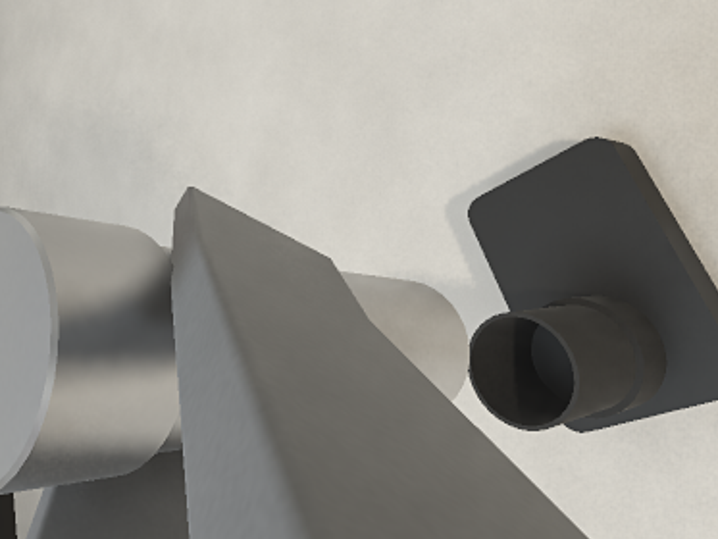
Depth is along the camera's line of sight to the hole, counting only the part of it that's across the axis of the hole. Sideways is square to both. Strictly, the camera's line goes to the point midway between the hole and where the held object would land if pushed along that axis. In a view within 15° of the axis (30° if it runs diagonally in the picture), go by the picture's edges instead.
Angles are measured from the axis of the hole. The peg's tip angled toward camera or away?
away
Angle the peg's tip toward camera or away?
toward
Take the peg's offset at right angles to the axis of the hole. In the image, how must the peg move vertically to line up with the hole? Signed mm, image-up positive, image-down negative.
-9.1 mm
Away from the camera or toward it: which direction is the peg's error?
Toward the camera.
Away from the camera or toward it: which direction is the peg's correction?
Away from the camera.
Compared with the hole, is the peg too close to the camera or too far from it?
Too close
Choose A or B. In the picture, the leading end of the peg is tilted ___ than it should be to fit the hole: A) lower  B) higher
A
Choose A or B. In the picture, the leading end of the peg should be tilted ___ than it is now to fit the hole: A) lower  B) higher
B
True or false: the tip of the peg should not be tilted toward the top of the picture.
False
